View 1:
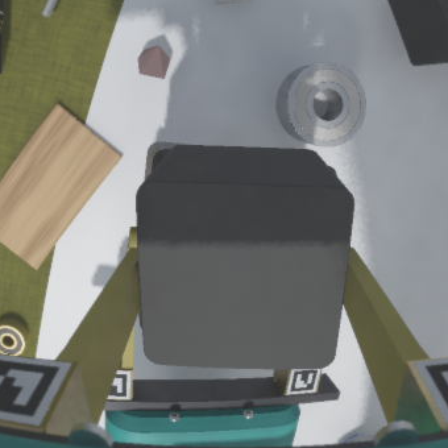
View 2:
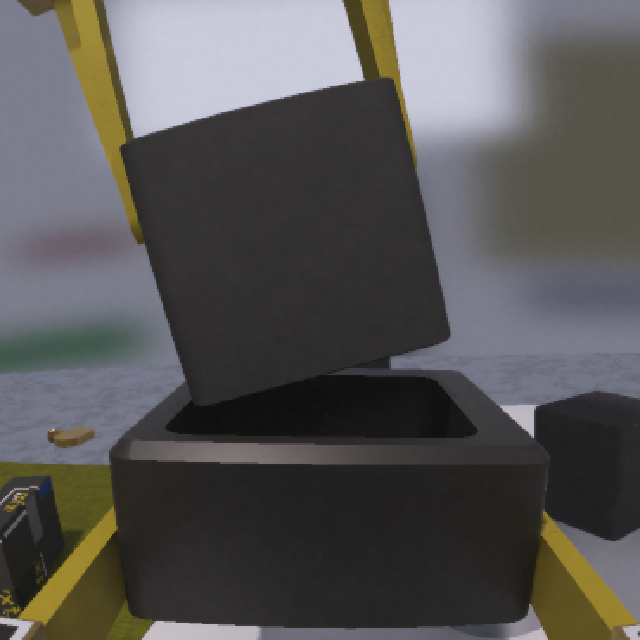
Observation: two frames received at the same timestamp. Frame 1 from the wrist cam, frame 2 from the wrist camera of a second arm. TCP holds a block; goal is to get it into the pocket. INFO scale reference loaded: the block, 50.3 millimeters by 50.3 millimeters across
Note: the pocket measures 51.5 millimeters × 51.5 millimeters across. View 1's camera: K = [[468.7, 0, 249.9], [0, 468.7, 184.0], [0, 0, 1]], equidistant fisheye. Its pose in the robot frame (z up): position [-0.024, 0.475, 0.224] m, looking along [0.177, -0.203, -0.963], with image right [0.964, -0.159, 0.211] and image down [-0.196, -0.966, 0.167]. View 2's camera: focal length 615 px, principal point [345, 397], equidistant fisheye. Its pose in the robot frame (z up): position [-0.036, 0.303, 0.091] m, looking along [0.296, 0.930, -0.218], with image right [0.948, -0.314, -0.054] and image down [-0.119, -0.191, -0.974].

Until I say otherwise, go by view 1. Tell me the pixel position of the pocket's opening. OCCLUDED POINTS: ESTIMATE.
[236, 260]
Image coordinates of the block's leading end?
[242, 219]
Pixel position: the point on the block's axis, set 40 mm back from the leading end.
[242, 269]
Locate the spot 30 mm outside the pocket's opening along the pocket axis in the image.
[261, 291]
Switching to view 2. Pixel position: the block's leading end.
[313, 346]
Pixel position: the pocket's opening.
[323, 399]
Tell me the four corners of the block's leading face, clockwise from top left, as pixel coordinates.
[211, 351], [397, 301], [457, 340], [191, 412]
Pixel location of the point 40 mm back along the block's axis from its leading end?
[267, 167]
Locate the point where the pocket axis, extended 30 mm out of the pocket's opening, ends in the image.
[325, 243]
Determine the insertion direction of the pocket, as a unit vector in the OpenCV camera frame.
[-0.02, 0.98, 0.22]
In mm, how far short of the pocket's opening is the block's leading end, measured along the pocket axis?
8.1 mm
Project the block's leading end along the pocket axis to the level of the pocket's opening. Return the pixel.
[313, 382]
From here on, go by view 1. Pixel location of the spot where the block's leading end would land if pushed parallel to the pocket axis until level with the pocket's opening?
[236, 214]
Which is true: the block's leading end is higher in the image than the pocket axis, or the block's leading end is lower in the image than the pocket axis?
Higher
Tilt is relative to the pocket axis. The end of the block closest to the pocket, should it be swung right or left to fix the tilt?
It should be swung left.
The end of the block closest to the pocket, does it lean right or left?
It leans right.
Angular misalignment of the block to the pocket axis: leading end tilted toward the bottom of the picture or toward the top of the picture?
Up
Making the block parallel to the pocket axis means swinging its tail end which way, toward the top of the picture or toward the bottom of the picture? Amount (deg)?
Up, 3.7°
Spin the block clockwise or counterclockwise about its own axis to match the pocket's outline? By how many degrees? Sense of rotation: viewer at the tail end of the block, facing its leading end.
Clockwise, 6.1°
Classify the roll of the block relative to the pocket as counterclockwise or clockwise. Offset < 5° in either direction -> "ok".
Counterclockwise
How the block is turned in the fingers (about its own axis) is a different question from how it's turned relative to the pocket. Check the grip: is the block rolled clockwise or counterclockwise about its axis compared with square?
Clockwise
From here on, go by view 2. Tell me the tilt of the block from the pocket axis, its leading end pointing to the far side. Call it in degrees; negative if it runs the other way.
5.6
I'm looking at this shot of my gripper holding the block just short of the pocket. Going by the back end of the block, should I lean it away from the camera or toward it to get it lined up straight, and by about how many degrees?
Away from the camera, 5.6°
